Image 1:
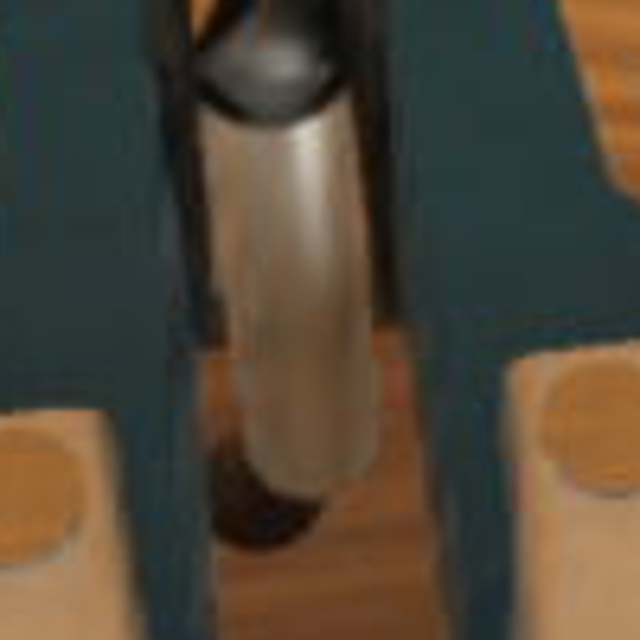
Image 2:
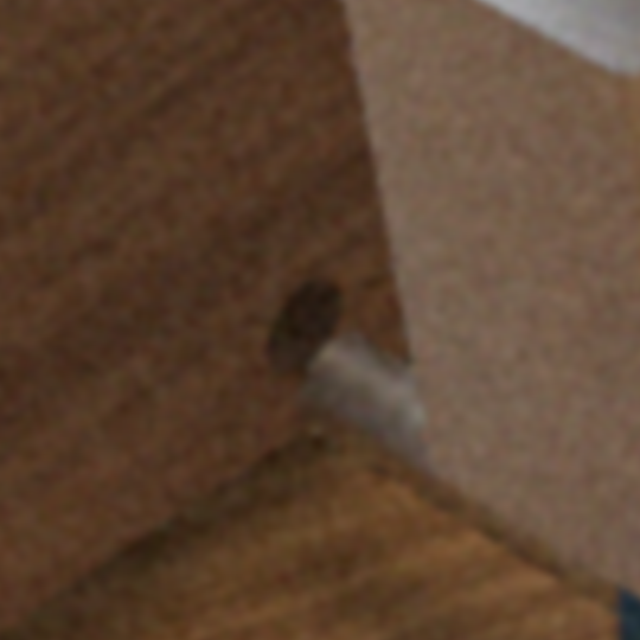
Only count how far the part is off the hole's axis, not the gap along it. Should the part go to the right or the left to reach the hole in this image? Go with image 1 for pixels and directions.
The left
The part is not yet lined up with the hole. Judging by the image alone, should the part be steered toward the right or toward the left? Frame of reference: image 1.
Toward the left
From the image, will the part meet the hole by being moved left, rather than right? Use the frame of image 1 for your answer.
Yes
